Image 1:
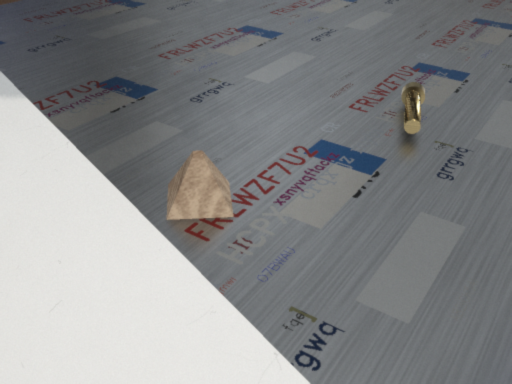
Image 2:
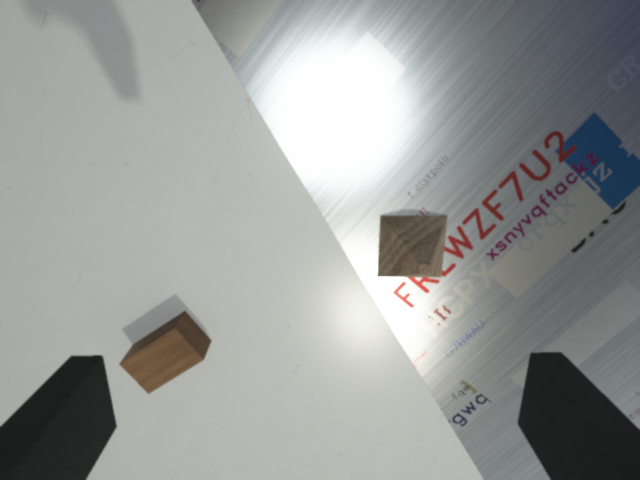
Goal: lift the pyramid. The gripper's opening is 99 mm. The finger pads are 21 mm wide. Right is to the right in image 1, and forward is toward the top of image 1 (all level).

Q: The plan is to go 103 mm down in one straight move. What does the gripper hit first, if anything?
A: The pyramid
